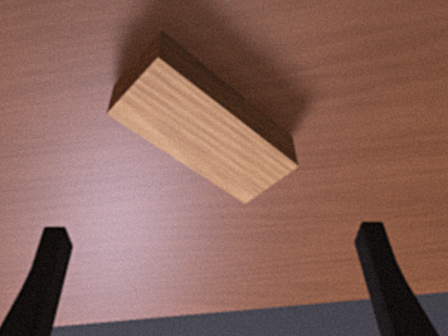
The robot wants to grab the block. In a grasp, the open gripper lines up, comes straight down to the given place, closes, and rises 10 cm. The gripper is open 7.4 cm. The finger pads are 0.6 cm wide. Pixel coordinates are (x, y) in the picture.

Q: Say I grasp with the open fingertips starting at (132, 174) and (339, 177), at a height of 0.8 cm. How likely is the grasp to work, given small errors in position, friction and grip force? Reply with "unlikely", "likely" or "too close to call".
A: unlikely
